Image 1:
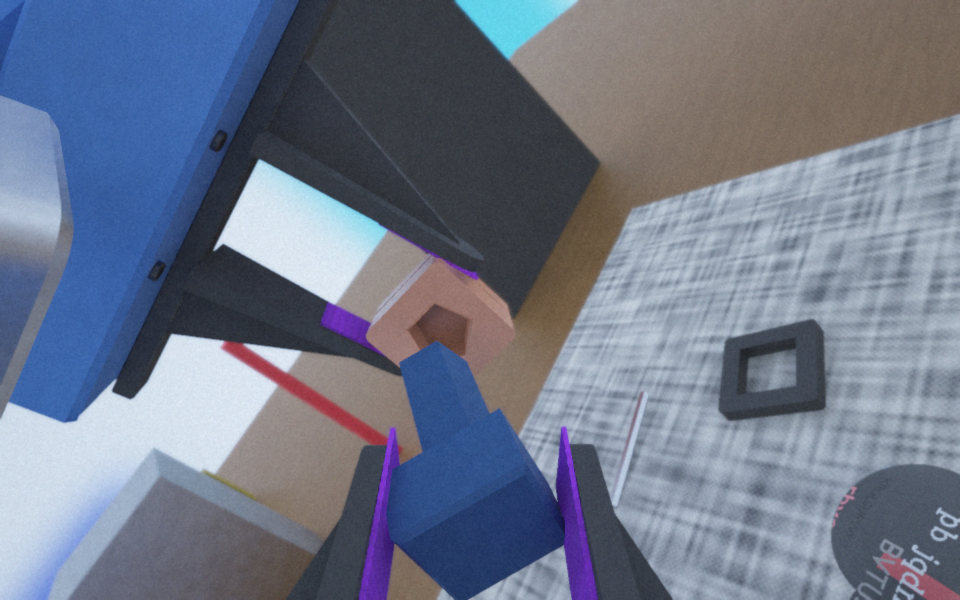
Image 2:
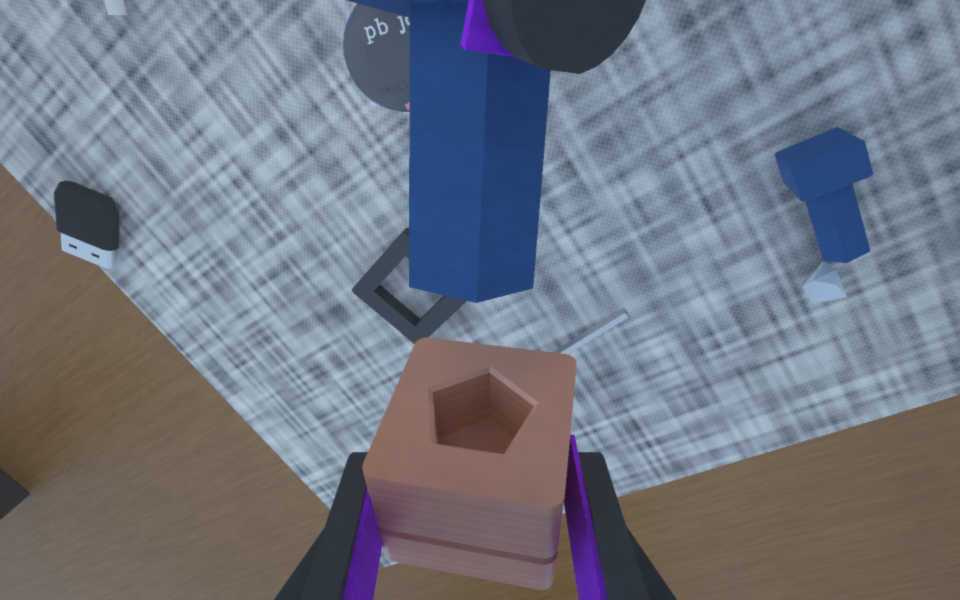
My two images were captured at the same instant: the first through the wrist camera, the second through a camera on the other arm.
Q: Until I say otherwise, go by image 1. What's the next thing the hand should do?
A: Tilt the held peg's rear end 16° left and 12° toward the camera, pivoting on its tip. Roll it 19° counterclockwise, as seen from its rear end. Move the held peg 1.3 mm right and 1.1 mm away from the camera. Then slide it straight in.
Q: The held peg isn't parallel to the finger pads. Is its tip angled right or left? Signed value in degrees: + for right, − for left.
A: -16
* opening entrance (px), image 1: [441, 335]
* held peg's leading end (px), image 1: [431, 371]
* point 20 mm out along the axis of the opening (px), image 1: [438, 365]
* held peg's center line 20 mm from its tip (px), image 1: [453, 434]
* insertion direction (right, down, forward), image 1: [-0.04, -0.28, 0.96]
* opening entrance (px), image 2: [478, 409]
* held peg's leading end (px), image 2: [470, 281]
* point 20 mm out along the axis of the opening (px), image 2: [475, 310]
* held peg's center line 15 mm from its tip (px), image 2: [475, 158]
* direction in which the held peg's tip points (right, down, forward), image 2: [-0.05, 0.94, 0.32]
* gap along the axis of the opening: 26.0 mm
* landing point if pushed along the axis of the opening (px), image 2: [476, 417]
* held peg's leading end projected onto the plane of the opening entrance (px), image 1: [436, 331]
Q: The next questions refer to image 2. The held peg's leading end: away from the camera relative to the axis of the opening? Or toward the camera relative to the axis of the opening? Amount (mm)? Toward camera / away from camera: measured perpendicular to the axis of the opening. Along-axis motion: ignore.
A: toward, 1.6 mm
